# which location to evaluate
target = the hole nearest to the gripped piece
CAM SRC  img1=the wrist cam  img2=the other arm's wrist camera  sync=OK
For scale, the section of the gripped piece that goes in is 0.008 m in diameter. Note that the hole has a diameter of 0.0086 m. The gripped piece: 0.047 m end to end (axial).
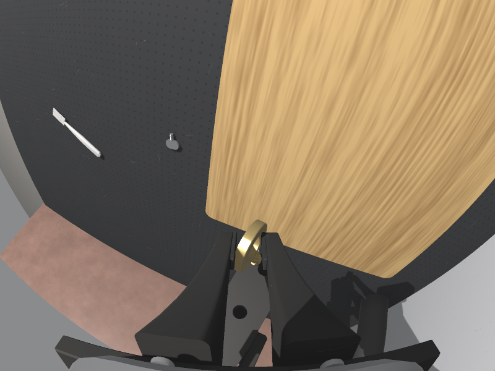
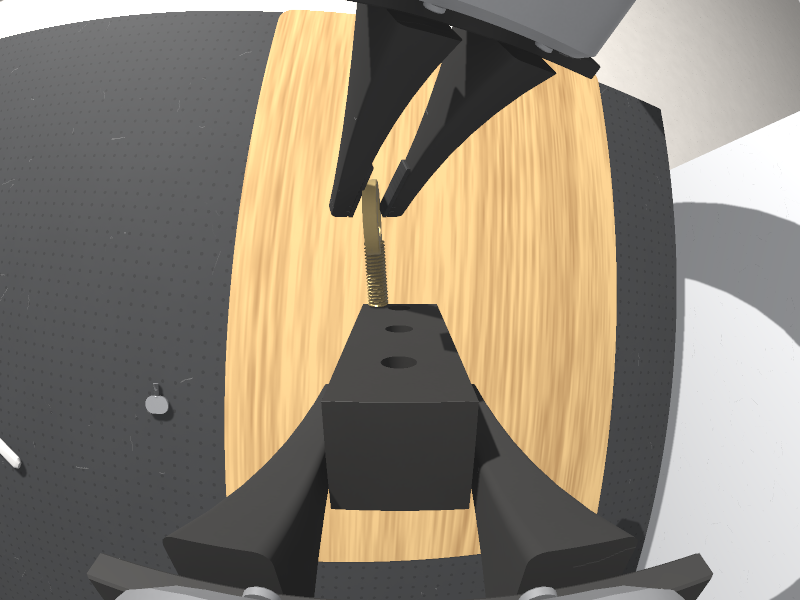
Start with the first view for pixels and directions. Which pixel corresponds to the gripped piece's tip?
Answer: (255, 259)
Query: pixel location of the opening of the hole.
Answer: (264, 269)
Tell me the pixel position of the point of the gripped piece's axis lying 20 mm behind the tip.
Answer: (252, 252)
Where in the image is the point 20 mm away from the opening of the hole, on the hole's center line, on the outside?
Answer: (266, 260)
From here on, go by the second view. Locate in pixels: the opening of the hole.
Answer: (399, 307)
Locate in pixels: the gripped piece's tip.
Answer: (378, 304)
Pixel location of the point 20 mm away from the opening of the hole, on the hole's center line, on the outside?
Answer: (399, 255)
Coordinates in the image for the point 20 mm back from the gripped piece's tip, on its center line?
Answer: (374, 253)
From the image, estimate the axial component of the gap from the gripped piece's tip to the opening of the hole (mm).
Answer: 1.0
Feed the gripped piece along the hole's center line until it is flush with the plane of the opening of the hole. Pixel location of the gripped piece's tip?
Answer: (378, 306)
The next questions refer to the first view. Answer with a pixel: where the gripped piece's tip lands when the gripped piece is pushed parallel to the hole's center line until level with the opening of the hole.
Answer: (255, 259)
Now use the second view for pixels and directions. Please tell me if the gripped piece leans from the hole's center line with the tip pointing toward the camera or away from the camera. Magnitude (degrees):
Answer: 7 deg away
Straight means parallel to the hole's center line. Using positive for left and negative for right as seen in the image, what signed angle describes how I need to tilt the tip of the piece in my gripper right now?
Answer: 3°
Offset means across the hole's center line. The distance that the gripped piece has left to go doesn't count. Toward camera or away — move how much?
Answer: 2.7 mm toward the camera.
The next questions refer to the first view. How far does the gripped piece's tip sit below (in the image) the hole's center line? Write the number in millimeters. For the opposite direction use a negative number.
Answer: -6.1
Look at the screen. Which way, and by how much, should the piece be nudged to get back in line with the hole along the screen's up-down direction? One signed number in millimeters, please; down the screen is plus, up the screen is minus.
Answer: +6.1 mm
